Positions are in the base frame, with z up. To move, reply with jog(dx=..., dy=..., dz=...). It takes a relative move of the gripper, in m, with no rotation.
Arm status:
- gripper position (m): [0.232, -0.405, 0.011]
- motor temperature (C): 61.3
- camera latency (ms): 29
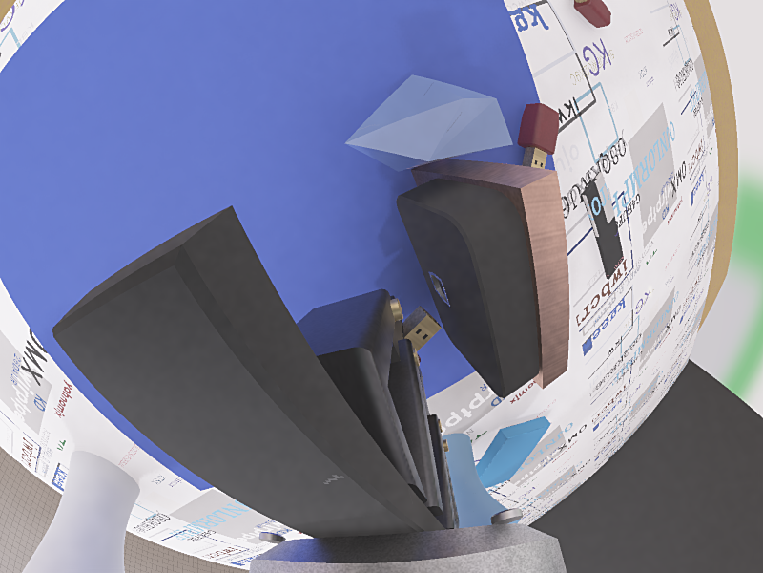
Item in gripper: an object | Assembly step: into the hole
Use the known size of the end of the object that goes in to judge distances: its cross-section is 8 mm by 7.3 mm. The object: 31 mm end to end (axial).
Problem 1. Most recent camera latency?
29 ms
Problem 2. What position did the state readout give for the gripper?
[0.232, -0.405, 0.011]
